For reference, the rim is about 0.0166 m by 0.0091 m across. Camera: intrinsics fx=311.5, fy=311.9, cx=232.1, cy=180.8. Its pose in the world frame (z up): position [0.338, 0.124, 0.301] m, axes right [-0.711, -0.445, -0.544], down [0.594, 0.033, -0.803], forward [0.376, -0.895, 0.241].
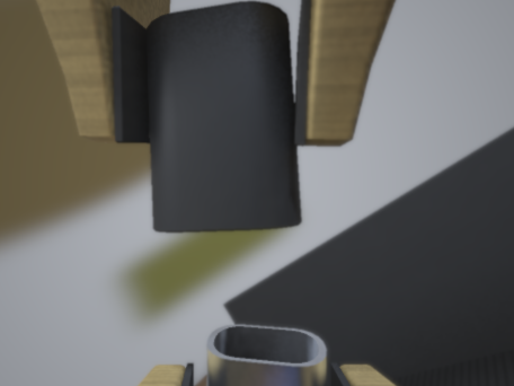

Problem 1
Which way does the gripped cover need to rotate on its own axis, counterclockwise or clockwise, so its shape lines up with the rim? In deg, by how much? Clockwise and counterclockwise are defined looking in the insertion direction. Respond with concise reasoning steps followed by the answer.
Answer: Across its leading end, its midline runs from [158, 229] to [302, 223]
Matched to the rim, that would run from [158, 229] to [302, 223]
So it's rolled about 0°
=> 0 degrees
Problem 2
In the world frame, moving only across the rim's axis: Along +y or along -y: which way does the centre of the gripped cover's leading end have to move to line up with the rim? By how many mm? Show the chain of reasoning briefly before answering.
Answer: Move right ≈ 5.3 mm, along [-0.73, -0.41, -0.55]
Move to the far side ≈ -1.8 mm, along [0.32, -0.91, 0.26]
y: 5.3 × -0.41 + -1.8 × -0.91 = -0.5 mm
=> 0.5 mm -y
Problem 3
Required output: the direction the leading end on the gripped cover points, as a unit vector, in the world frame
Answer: [0.53, 0.06, -0.84]
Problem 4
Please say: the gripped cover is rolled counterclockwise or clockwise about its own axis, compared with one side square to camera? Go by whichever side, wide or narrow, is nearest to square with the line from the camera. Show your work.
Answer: Across its leading end, its midline runs from [158, 229] to [302, 223]
Square to the camera, that would run from [153, 230] to [299, 222]
So it's rolled about 11° clockwise
=> Clockwise
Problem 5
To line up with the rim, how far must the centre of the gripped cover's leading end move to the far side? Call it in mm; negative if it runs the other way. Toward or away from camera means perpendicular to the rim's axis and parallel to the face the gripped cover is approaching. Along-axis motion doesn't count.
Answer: -1.8
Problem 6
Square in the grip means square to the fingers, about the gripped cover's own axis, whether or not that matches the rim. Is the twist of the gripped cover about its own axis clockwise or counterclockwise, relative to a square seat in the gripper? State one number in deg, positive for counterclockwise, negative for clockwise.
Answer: 0
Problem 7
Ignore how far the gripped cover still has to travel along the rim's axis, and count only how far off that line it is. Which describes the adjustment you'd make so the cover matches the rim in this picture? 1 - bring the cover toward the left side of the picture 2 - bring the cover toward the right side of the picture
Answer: 2
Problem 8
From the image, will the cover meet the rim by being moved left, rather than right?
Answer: No
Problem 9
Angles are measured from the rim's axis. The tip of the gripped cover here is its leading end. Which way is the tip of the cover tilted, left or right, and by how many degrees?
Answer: Right, 3 degrees
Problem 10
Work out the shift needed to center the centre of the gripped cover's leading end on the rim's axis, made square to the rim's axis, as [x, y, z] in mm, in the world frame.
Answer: [-4.4, -0.6, -3.4]
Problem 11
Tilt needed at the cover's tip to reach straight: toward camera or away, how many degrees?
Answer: Away, 6°
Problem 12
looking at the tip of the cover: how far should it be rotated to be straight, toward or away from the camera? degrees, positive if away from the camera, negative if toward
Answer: +6°
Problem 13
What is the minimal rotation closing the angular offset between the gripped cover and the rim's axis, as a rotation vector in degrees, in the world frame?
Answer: [-4, -5, -3]
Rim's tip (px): [265, 342]
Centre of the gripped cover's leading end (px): [227, 226]
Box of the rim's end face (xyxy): [206, 324, 326, 366]
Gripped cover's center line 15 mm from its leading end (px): [222, 124]
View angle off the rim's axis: 60 degrees
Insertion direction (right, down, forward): [0.01, 1.00, 0.05]
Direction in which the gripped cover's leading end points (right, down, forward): [0.05, 1.00, -0.06]
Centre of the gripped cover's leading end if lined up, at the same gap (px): [264, 229]
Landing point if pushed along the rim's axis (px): [228, 335]
